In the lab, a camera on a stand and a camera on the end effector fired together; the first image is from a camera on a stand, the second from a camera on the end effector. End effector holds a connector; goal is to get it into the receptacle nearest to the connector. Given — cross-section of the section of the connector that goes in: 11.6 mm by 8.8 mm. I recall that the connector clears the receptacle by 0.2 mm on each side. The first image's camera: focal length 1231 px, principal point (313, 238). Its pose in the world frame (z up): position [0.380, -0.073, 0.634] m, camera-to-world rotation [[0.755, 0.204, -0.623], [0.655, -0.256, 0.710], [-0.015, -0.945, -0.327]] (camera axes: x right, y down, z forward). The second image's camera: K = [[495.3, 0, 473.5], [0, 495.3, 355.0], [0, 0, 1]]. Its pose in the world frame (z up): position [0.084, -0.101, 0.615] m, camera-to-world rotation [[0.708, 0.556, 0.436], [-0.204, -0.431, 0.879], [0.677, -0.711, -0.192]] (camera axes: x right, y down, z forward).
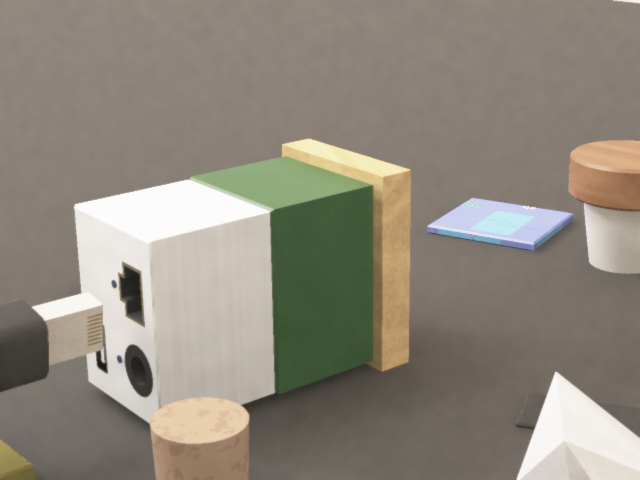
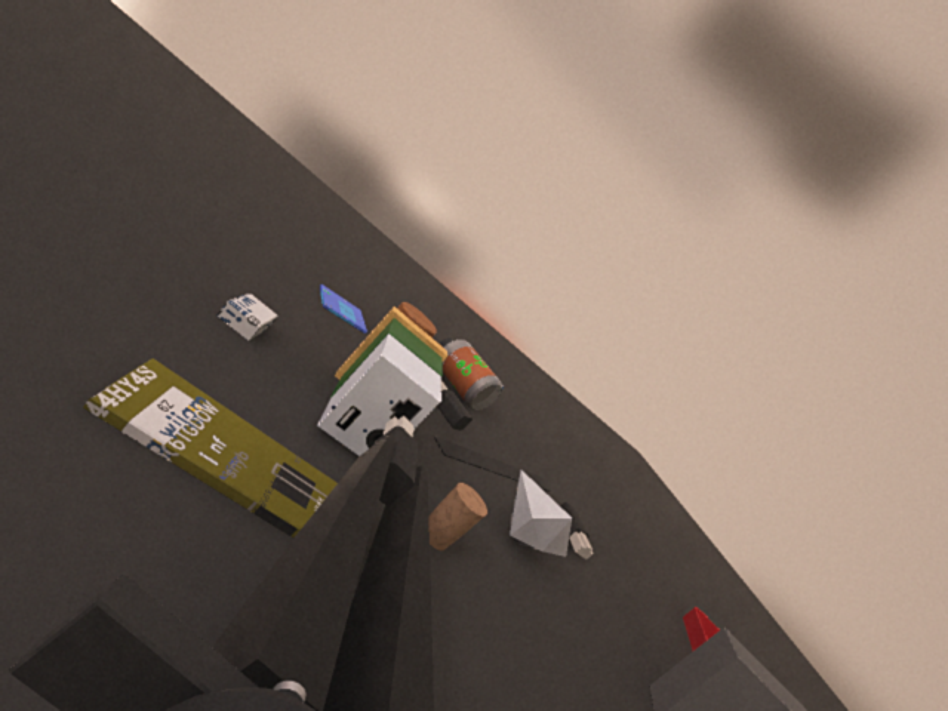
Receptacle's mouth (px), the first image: (133, 294)
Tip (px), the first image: (96, 320)
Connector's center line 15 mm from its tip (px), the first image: (34, 337)
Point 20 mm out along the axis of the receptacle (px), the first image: (53, 316)
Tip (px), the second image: (398, 428)
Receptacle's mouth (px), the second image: (405, 412)
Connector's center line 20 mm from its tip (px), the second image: (395, 450)
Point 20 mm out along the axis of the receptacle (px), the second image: (402, 433)
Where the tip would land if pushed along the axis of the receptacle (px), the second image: (400, 418)
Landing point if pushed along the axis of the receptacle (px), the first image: (134, 309)
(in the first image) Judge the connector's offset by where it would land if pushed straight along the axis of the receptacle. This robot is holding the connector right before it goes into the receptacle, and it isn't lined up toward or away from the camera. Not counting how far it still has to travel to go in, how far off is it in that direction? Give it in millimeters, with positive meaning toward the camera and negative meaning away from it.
-2 mm
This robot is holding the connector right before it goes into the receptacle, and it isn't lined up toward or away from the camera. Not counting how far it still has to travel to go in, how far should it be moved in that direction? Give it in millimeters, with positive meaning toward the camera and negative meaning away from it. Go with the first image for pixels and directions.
+2 mm
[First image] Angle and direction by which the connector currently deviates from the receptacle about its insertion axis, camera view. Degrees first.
8.8° clockwise
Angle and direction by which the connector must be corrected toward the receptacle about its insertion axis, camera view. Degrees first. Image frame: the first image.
8.8° counterclockwise
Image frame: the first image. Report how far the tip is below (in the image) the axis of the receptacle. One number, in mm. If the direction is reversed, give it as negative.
3
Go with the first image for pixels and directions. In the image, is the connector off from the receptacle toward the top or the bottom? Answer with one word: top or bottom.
bottom
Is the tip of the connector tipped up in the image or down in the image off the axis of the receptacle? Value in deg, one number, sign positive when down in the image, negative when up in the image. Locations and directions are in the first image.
0.0
